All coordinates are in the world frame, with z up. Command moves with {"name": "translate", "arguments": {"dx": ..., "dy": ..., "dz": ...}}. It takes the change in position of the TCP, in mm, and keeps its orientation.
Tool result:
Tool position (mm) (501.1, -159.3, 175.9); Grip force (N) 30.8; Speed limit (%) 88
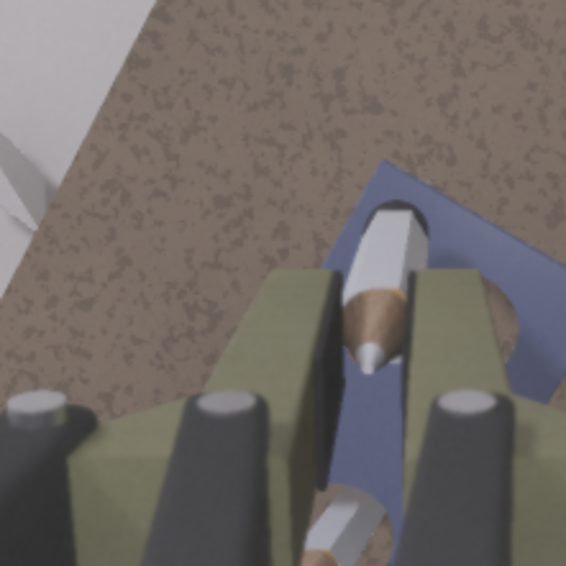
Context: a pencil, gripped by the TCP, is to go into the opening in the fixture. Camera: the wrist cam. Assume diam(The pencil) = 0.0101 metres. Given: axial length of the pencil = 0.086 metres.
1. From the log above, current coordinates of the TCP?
(501.1, -159.3, 175.9)
